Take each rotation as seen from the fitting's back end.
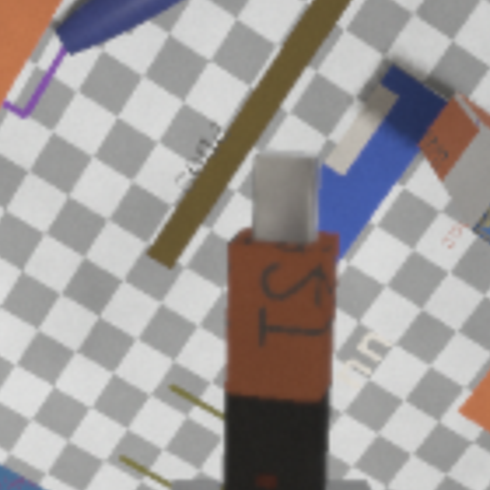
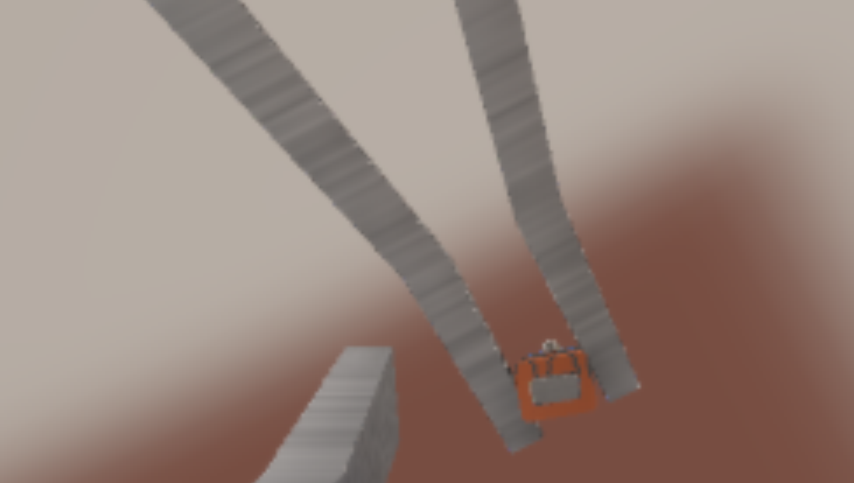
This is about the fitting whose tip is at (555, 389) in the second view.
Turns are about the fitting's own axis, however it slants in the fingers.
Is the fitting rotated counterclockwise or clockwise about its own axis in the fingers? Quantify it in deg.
counterclockwise, 18°
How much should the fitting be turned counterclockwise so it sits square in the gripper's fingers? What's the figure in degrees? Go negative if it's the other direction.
-18
